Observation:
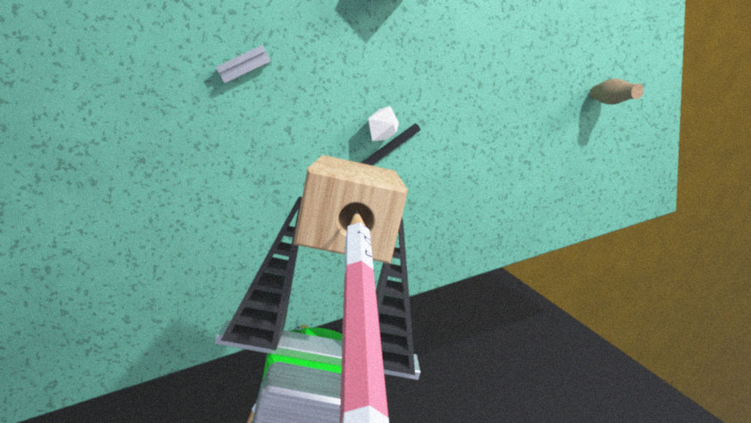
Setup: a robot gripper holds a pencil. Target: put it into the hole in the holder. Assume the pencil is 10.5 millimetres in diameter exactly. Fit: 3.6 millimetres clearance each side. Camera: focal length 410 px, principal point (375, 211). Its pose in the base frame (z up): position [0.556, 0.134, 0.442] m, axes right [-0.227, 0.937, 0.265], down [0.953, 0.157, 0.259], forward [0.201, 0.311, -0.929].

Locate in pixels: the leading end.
(356, 212)
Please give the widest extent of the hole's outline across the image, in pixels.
36 px
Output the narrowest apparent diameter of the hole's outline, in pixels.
35 px
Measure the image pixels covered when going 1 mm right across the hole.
2.0
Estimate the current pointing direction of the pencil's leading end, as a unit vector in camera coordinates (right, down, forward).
[-0.05, -0.36, 0.93]
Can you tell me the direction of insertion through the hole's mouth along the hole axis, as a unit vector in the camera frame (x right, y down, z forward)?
[-0.03, -0.21, 0.98]
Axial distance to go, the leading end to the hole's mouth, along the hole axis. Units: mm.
Can't tell exactly when looking along the axis: probably 0 to 10 mm. A look from the side would help.
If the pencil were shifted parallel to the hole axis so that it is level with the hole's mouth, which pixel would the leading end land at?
(356, 210)
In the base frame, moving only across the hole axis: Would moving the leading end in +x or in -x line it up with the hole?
+x
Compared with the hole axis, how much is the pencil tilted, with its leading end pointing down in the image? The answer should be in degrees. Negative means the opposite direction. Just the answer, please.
-9
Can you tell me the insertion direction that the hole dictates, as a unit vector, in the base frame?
[0.00, 0.24, -0.97]
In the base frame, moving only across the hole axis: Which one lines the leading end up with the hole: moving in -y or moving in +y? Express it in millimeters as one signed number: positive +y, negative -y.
0.7
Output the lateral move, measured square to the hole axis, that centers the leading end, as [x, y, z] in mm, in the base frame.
[5.1, 0.7, 0.2]
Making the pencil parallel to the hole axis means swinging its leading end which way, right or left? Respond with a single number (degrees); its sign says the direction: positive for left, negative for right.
-1
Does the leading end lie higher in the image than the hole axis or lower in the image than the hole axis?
Higher
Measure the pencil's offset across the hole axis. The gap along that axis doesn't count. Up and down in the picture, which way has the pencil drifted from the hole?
Up
